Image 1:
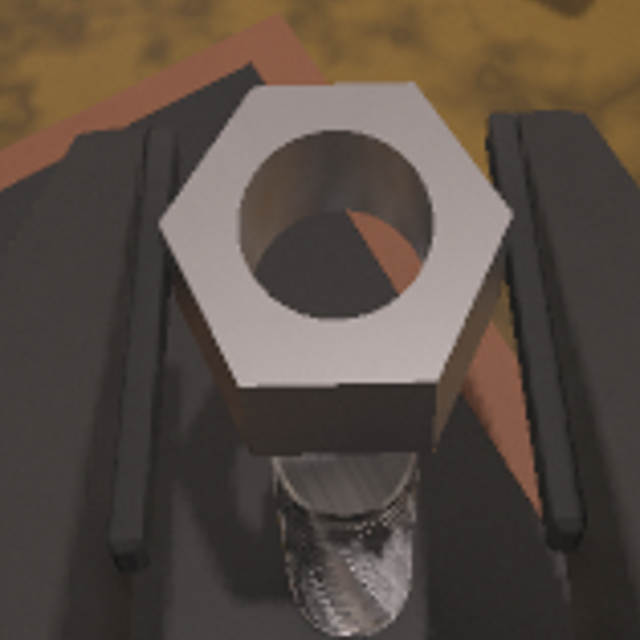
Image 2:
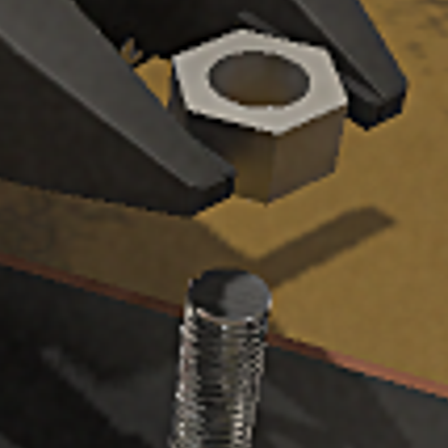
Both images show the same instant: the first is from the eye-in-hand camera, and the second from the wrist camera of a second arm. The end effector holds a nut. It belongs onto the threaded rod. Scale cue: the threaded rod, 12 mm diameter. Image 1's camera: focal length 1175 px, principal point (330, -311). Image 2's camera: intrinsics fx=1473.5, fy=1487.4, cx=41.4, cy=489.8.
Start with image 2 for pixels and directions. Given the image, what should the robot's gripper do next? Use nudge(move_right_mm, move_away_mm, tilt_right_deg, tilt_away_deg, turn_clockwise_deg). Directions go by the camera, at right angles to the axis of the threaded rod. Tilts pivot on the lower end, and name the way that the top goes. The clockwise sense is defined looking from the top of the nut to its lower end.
nudge(0.0, 0.0, 0, 0, 0)

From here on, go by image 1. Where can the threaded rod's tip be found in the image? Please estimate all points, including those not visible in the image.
(344, 436)

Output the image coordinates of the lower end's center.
(339, 297)

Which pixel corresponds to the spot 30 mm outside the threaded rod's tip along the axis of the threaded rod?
(337, 245)

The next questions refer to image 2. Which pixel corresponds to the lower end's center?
(249, 151)

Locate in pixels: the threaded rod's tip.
(229, 293)

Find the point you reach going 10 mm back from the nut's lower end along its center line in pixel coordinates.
(258, 80)

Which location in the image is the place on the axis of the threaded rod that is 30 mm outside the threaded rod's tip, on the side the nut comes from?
(255, 102)

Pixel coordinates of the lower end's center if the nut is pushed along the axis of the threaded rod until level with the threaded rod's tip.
(229, 293)

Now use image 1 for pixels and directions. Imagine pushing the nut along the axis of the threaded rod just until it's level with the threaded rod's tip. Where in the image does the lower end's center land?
(344, 435)

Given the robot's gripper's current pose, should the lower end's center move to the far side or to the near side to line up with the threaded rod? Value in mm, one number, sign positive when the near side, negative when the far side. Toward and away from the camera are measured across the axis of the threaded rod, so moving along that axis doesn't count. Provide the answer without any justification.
0.0
